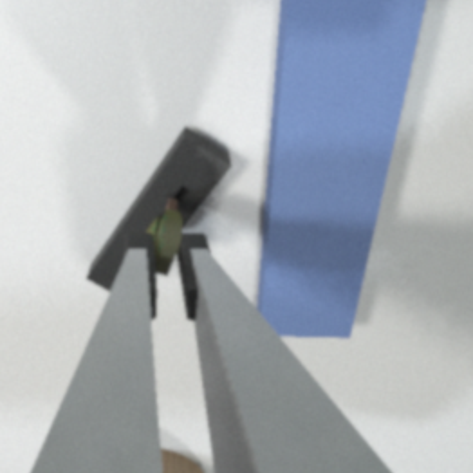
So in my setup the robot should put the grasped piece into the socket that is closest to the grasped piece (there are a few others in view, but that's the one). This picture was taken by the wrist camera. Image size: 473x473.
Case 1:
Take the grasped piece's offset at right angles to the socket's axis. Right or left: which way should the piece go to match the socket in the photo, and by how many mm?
Right, 2.5 mm
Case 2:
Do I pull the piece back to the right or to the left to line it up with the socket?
right
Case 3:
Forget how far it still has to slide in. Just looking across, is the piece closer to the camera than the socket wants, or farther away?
farther away
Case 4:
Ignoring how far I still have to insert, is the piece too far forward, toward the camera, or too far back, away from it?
It's too far back.
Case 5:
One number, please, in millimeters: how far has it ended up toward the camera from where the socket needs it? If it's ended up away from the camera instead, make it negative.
-2.4 mm
